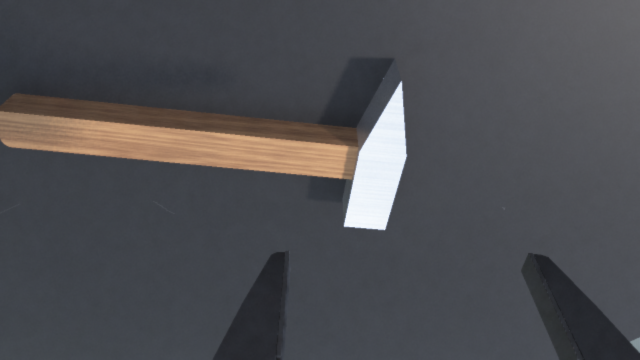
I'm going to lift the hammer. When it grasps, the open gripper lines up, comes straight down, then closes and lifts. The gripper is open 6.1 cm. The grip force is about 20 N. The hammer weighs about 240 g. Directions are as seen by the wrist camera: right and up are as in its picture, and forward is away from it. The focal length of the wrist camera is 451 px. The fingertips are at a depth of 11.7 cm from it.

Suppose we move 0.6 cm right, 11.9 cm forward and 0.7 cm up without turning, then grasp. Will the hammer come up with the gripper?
Yes.
